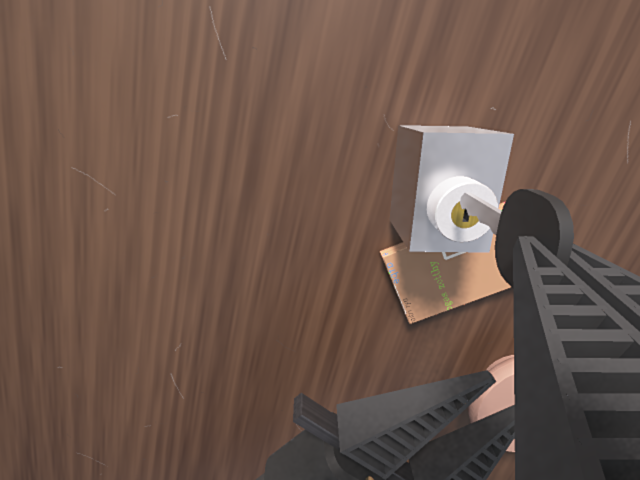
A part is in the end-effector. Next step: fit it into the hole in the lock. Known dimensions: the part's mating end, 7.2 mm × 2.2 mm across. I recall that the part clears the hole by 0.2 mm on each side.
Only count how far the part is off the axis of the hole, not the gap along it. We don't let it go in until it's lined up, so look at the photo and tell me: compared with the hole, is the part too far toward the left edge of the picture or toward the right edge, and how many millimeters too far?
Toward the left edge, 5.1 mm

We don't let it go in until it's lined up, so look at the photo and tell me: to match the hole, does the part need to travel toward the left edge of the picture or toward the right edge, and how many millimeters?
Toward the right edge, 5.1 mm

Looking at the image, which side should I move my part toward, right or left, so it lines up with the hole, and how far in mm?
Right, 5.1 mm

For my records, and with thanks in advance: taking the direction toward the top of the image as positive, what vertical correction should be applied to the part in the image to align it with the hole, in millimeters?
-7.6 mm

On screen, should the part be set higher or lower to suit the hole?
lower

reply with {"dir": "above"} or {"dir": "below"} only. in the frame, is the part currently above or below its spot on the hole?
{"dir": "above"}
